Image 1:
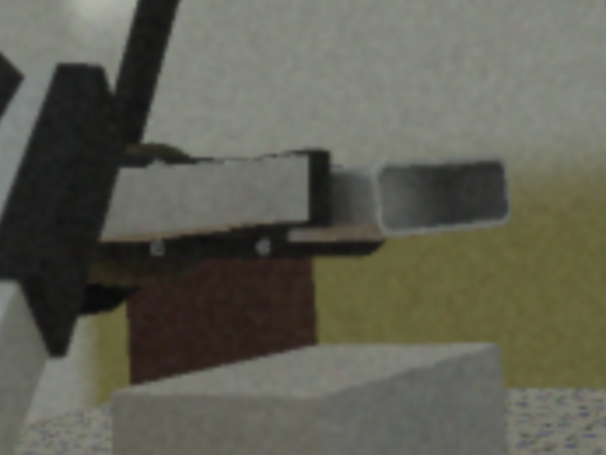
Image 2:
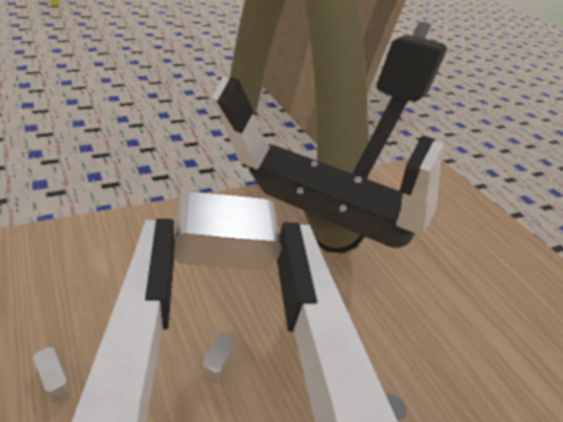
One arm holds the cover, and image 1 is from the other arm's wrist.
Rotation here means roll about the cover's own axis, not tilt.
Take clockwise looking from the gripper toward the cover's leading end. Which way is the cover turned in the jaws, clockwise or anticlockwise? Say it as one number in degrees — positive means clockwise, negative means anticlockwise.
5

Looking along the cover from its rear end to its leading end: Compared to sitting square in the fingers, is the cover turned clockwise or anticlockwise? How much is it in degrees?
5 degrees clockwise

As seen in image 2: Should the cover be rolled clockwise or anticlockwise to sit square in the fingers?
Anticlockwise

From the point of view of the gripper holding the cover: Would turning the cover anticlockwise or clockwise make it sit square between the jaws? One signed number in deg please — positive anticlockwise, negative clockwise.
5
